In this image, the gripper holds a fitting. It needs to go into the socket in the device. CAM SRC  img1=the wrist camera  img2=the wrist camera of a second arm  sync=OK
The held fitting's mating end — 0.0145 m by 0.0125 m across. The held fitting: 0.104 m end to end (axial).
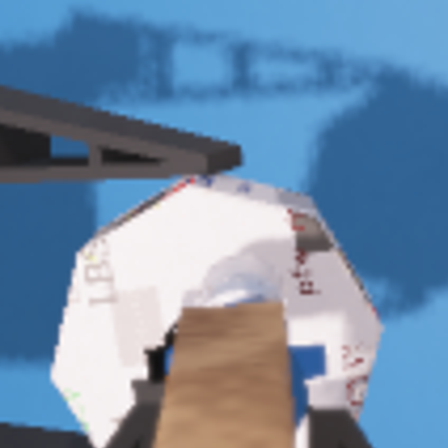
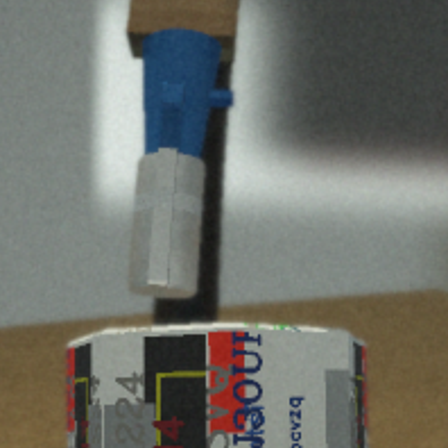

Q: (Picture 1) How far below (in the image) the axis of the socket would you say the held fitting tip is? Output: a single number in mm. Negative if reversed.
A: -11.1
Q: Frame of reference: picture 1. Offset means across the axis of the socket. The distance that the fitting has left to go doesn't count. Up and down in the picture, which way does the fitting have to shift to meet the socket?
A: Down
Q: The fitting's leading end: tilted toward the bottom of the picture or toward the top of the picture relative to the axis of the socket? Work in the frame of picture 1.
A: Up
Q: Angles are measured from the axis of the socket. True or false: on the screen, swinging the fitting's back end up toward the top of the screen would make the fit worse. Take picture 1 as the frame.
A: False
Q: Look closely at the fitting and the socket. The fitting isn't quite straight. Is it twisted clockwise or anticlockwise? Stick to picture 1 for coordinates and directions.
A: clockwise
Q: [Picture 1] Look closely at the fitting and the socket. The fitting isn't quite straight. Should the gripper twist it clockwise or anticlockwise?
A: anticlockwise
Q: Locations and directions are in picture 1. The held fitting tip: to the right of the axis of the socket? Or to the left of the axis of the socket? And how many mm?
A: 5.4 mm right
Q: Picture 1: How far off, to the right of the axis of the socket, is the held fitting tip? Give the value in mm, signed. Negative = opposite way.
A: 5.4
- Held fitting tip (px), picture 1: [242, 295]
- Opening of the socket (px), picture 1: [208, 357]
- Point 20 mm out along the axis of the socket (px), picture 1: [203, 388]
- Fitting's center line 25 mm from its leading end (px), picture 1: [241, 341]
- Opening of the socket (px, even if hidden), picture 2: [221, 340]
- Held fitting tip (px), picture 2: [161, 292]
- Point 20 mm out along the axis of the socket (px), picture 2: [220, 224]
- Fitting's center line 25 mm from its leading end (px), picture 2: [171, 159]
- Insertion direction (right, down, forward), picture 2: [0.02, 1.00, -0.09]
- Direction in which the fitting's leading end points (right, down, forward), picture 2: [-0.05, 0.99, -0.10]
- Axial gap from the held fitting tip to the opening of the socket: 9.2 mm
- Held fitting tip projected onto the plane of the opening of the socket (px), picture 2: [161, 344]
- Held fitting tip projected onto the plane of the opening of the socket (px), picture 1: [243, 285]
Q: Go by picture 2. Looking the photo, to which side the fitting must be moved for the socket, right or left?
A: Right
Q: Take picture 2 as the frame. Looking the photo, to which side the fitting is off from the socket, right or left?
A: Left
